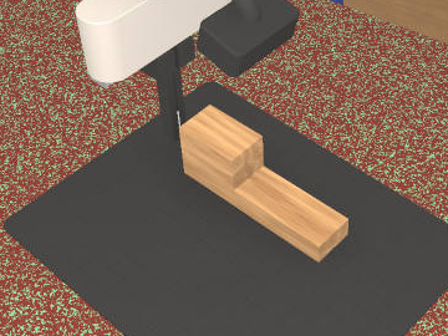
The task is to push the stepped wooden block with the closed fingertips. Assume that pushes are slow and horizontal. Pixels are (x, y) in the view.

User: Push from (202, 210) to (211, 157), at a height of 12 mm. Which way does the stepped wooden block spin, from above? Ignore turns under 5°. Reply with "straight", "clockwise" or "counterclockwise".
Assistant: clockwise
